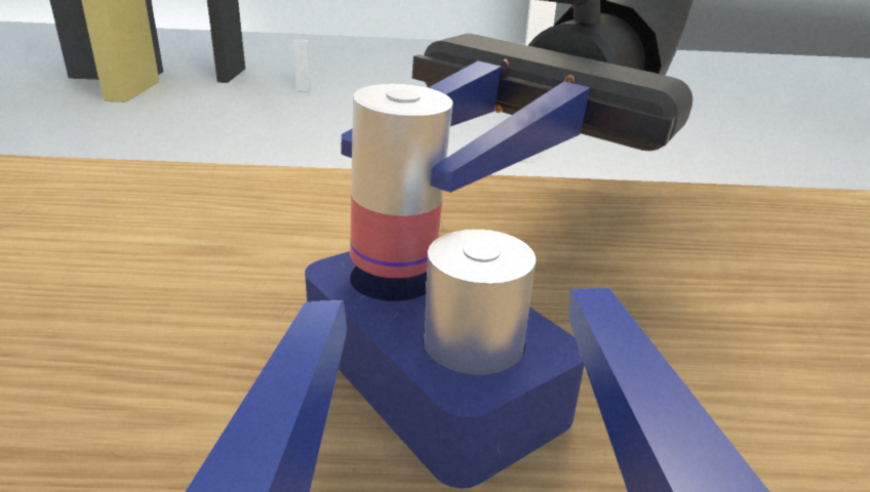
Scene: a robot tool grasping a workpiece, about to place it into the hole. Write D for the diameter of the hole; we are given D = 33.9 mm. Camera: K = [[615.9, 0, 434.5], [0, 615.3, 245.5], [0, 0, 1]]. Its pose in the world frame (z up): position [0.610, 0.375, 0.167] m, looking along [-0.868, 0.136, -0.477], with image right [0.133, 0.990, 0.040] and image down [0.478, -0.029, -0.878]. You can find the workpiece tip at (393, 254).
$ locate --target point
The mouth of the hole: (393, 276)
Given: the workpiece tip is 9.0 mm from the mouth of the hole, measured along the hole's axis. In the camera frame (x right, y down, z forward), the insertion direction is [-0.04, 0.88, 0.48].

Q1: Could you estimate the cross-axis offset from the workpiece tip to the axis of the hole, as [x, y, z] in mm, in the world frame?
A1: [1.5, 0.1, 0.0]
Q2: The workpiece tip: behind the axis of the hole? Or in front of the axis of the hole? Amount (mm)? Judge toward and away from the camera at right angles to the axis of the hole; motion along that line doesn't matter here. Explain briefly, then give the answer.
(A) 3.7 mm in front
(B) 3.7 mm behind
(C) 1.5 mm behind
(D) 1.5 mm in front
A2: Lower end at (393, 254), hole at (393, 276)
Gap along the axis ≈ 9.0 mm
Pushed straight in, it lands at (393, 274)
Its miss has a component of 2.0 px away from the viewer
Scale that way ≈ 1.35 px/mm
Offset = 2.0 / 1.35 = 1.5 mm
Answer: C
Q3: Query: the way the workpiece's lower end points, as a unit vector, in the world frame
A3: [-0.04, -0.04, -1.00]
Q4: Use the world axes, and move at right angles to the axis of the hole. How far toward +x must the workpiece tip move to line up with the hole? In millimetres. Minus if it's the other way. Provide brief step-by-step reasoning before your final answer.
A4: Move to the right ≈ 0.2 mm, along [0.08, 1.00, 0.00]
Move away from the viewer ≈ -1.5 mm, along [-1.00, 0.08, 0.00]
x: 0.2 × 0.08 + -1.5 × -1.0 = 1.5 mm
Answer: +1.5
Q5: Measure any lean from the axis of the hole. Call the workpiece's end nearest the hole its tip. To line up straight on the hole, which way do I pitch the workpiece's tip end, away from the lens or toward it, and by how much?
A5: Toward the lens, 2°
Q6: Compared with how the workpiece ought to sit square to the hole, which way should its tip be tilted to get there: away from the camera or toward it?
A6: Toward it
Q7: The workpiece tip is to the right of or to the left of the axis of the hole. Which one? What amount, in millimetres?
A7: 0.2 mm left
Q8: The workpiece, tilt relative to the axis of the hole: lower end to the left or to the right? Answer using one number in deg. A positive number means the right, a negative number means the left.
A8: -3
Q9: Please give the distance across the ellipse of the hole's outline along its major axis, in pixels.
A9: 88
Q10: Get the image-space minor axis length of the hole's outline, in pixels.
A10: 46
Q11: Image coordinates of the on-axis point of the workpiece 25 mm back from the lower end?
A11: (397, 195)
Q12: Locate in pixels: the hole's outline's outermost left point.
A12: (349, 276)
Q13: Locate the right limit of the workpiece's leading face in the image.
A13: (436, 256)
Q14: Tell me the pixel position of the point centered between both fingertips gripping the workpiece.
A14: (390, 163)
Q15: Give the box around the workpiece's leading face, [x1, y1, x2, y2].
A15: [350, 233, 436, 278]
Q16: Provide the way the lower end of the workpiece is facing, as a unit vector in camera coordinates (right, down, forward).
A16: [-0.09, 0.86, 0.50]
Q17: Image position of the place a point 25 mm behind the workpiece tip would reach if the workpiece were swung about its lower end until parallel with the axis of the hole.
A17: (394, 194)
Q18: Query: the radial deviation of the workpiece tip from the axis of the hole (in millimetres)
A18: 1.5
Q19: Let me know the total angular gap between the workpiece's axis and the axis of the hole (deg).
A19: 3
